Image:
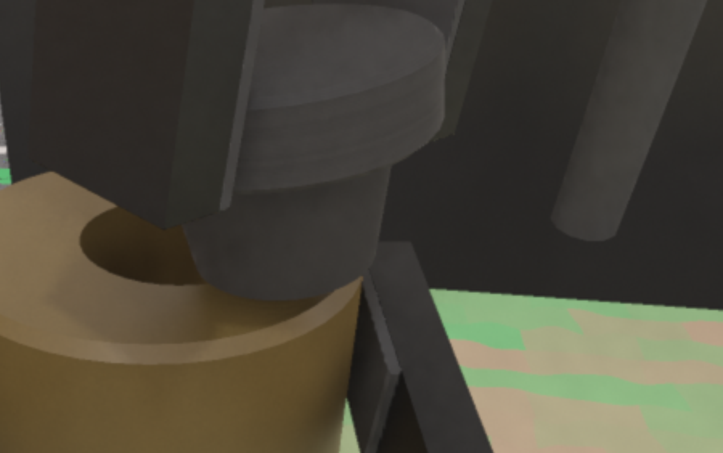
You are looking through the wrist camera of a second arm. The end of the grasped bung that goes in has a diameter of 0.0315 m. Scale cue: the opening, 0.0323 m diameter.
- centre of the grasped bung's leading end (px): (283, 252)
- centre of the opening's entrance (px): (175, 237)
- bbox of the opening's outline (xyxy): [79, 198, 272, 285]
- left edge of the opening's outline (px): (81, 232)
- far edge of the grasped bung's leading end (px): (279, 212)
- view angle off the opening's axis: 63°
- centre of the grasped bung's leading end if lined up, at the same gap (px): (175, 212)
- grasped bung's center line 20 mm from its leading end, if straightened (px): (293, 124)
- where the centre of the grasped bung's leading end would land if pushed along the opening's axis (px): (281, 278)

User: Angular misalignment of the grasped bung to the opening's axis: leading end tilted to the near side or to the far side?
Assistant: far side

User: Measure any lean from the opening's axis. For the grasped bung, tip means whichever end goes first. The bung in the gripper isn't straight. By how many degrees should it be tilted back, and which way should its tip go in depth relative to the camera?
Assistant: 2°, tip toward the camera

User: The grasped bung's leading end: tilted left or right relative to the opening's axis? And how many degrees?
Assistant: 8° right

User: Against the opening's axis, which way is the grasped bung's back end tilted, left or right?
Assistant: left

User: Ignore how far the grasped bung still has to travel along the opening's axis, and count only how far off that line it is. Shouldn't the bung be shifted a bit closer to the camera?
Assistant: No

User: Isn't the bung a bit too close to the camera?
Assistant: Yes

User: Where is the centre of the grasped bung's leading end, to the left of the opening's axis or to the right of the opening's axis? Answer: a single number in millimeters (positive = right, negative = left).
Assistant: +17.0

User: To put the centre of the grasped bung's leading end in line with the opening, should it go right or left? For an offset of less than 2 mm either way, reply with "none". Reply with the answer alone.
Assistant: left
